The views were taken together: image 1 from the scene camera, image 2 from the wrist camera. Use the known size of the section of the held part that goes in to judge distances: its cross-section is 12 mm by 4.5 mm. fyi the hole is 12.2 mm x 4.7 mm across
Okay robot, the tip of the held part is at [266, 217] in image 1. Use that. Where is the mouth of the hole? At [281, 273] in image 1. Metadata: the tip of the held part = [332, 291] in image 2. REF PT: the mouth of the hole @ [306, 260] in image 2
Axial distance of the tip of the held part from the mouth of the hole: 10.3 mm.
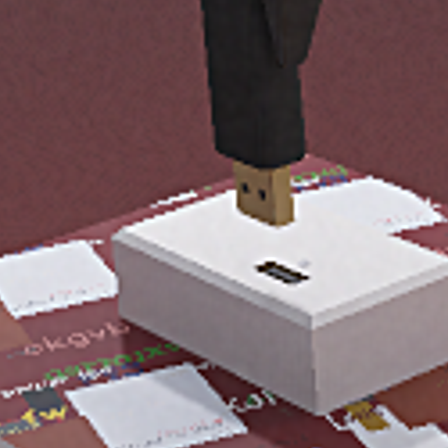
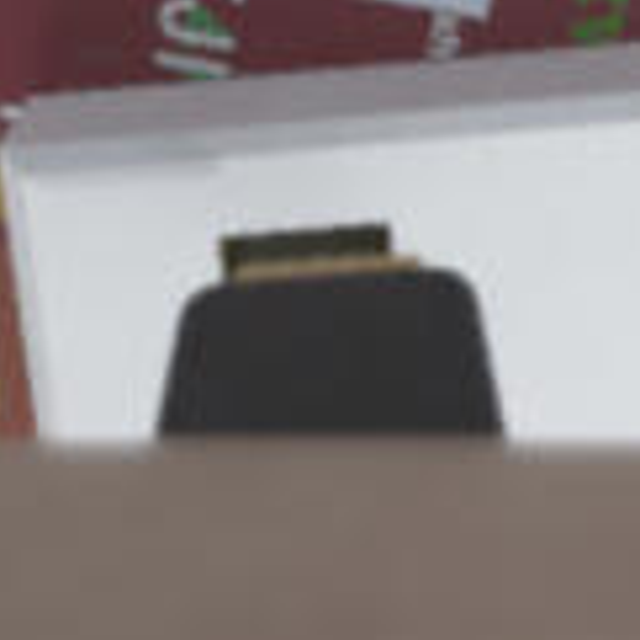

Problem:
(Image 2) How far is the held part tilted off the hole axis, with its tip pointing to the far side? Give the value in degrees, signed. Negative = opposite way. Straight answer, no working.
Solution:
0
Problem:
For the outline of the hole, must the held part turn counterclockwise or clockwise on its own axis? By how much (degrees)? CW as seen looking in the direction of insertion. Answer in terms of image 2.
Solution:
0 degrees
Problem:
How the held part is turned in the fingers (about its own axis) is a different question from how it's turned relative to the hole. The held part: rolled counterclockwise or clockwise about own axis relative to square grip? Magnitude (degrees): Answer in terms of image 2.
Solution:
counterclockwise, 5 degrees
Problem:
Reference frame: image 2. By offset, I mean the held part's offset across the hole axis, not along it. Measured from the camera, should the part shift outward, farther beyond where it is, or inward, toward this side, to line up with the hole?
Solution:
Outward
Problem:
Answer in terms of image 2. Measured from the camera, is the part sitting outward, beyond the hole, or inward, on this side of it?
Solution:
Inward
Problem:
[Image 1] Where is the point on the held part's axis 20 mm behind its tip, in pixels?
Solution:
[256, 112]
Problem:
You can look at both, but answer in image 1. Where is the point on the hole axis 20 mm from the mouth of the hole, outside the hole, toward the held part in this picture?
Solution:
[271, 167]
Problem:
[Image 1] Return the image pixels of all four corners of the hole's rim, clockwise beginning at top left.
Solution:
[251, 268], [271, 260], [312, 278], [291, 286]
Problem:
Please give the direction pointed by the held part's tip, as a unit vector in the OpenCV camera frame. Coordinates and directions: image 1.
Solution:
[0.09, 0.99, 0.14]
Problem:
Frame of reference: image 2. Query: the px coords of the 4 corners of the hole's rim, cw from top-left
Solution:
[215, 235], [391, 219], [397, 285], [222, 300]
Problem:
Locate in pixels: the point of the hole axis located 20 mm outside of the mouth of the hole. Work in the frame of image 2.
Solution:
[302, 358]
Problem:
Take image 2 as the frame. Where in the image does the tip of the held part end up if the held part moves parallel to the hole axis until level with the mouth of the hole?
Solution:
[332, 245]
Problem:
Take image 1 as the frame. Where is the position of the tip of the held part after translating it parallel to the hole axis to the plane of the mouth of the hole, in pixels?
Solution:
[271, 271]
